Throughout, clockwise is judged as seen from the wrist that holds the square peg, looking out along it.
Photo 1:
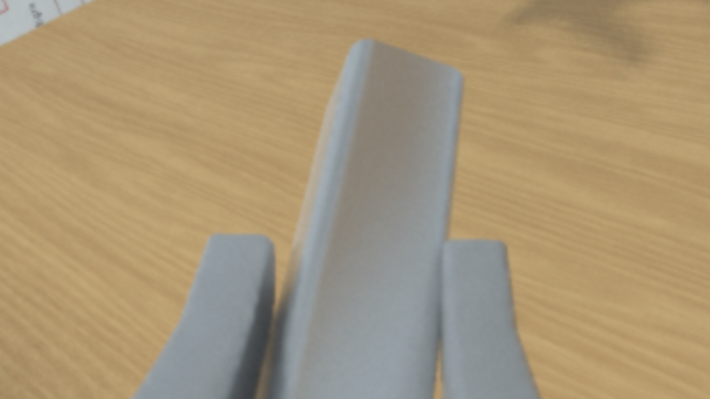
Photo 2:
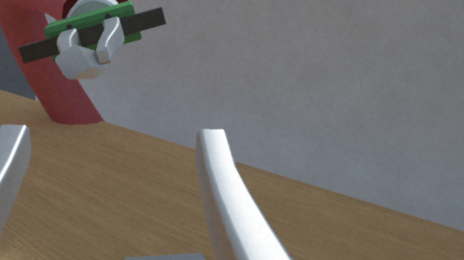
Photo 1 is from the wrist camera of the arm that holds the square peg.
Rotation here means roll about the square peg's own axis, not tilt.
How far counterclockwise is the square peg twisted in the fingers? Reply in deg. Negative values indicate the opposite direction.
-18.9
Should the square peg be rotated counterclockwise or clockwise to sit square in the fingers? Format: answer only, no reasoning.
counterclockwise
